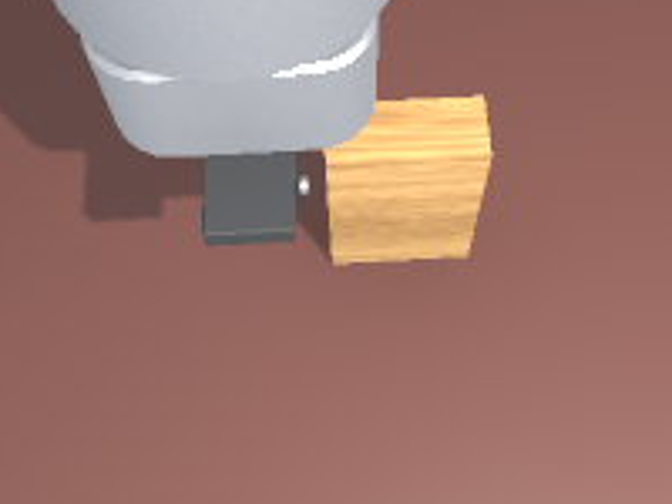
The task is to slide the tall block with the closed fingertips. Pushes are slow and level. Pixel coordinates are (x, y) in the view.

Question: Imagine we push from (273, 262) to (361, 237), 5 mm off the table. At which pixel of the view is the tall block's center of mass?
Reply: (401, 187)

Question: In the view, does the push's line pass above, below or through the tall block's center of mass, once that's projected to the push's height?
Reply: Through it

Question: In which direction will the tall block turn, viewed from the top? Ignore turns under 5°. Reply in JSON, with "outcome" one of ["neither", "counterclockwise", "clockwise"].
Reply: {"outcome": "neither"}
